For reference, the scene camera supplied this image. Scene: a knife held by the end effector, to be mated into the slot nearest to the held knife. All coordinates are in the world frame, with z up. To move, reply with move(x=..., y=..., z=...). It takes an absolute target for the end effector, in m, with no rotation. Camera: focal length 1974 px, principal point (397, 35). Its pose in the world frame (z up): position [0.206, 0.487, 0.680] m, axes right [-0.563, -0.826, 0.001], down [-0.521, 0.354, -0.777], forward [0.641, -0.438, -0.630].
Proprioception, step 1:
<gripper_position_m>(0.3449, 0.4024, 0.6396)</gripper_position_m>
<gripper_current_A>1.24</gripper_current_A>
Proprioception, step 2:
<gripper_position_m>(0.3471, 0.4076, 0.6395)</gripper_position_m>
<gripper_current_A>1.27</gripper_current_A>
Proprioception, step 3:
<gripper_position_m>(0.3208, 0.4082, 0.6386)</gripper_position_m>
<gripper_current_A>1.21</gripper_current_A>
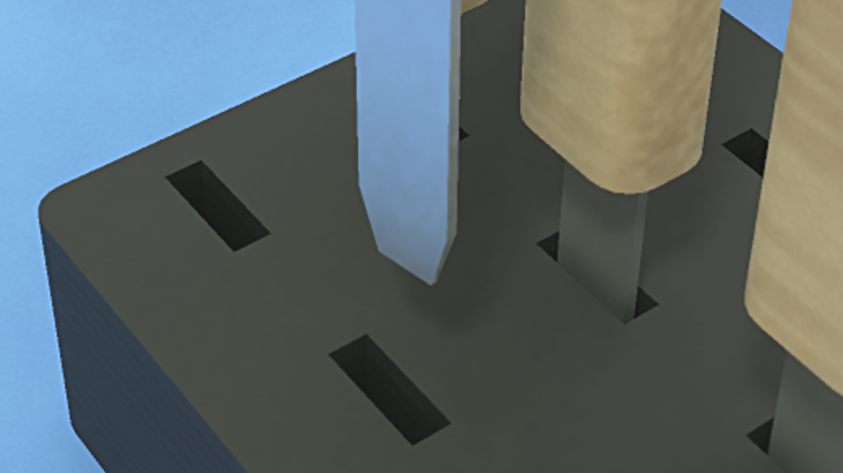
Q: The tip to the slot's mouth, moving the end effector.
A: move(x=0.3205, y=0.4106, z=0.6221)
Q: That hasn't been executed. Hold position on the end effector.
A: move(x=0.3208, y=0.4082, z=0.6386)
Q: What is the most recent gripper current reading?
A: 1.21 A
